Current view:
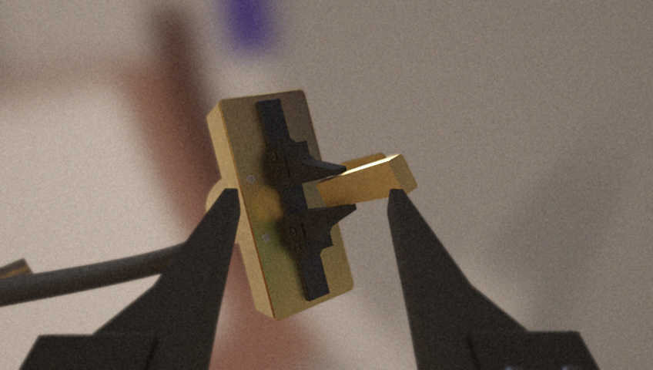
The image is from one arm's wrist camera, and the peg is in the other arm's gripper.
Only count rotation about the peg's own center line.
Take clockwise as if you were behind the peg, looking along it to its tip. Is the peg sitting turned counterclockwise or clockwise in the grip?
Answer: clockwise

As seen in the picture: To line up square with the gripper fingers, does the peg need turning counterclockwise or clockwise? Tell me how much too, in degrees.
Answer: 13° clockwise

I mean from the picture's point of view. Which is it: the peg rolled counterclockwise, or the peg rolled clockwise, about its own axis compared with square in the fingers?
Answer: counterclockwise

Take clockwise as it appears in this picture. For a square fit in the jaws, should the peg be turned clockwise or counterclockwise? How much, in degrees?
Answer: 13° clockwise
